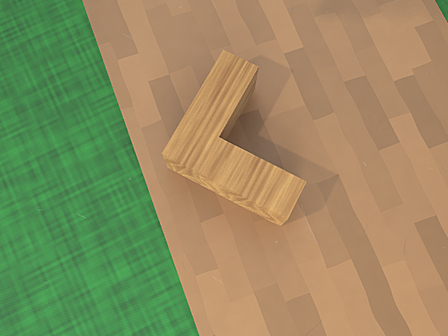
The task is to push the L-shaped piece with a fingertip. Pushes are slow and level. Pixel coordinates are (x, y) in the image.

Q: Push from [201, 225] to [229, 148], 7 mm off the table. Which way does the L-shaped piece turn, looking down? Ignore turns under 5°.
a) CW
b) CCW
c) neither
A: c
